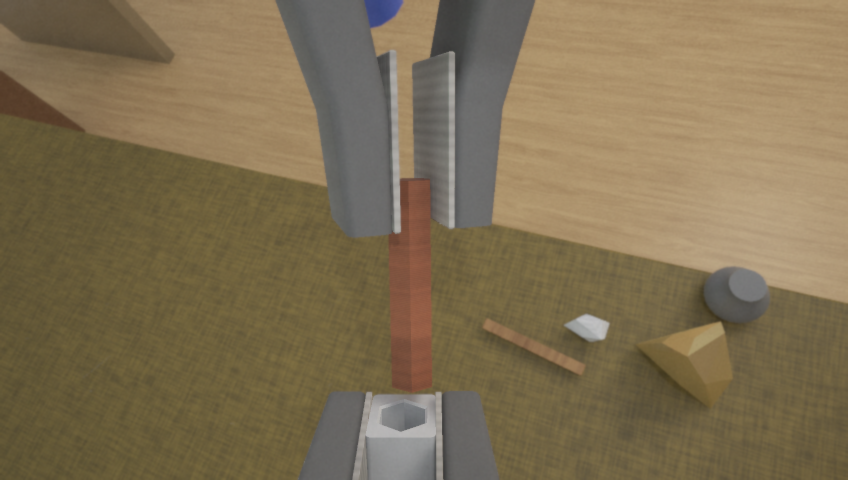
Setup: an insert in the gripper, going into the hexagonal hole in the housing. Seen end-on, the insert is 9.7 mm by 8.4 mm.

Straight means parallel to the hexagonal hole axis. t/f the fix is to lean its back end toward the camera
true
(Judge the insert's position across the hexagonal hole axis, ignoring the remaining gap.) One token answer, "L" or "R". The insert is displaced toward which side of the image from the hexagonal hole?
R
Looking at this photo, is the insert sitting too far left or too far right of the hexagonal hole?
It's sitting too far right.
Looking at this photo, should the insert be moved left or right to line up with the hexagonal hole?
It should be moved left.
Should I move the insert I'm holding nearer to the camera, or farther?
I should move it nearer.
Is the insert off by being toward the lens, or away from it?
Away from the lens, 5.6 mm.
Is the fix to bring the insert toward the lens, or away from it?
Toward the lens, 5.6 mm.
